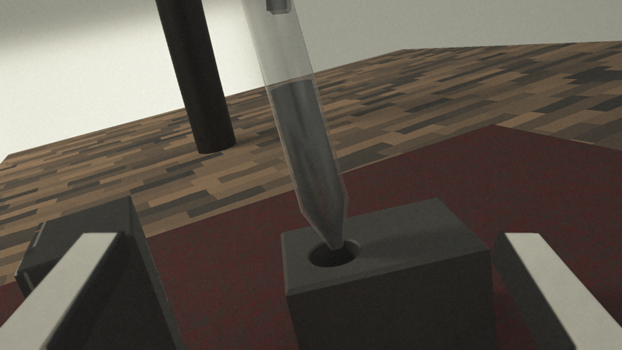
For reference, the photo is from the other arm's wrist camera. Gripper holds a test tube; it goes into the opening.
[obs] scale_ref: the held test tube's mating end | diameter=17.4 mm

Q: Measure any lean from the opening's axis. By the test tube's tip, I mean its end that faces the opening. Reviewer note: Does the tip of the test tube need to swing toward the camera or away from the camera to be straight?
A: The tip needs to swing 17.0° away from the camera.

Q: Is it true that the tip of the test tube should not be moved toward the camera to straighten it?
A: Yes

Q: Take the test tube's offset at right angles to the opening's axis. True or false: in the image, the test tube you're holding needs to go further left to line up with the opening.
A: True

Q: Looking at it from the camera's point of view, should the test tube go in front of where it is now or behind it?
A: behind

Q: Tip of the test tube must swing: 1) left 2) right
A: 1
